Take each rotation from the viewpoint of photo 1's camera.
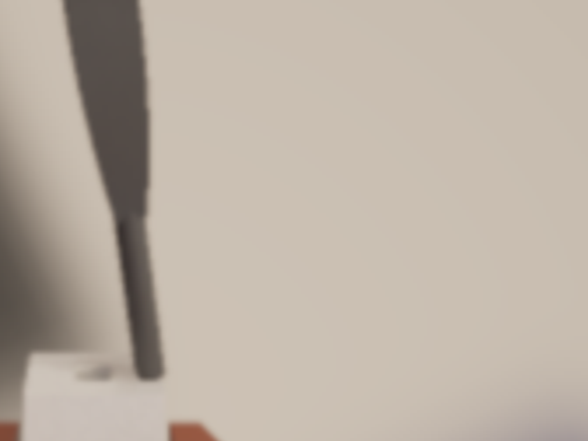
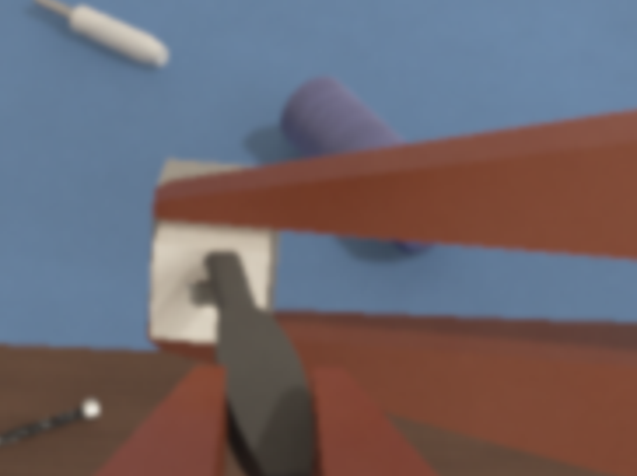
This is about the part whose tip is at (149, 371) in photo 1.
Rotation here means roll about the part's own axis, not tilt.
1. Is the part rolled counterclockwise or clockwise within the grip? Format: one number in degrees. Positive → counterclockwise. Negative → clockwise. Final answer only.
-1

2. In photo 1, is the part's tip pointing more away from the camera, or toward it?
away
